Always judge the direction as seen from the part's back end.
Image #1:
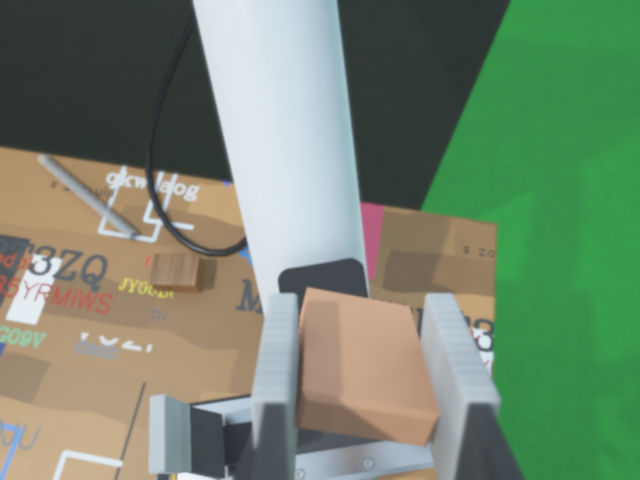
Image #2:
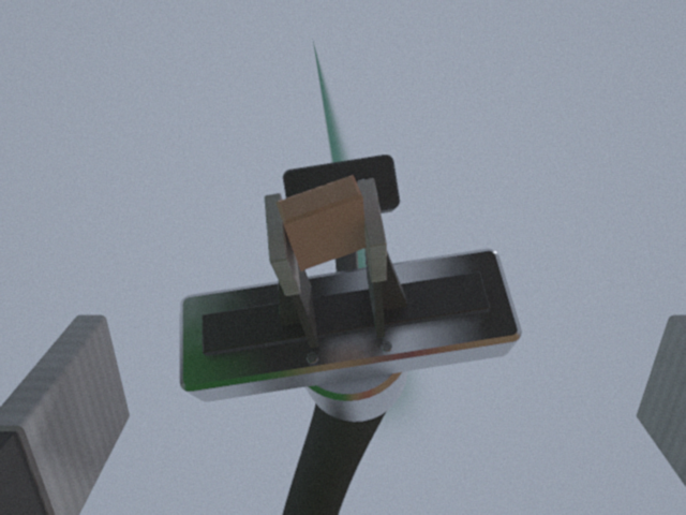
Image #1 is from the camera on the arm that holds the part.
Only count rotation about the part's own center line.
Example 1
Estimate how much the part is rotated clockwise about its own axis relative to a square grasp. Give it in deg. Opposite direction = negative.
12.2
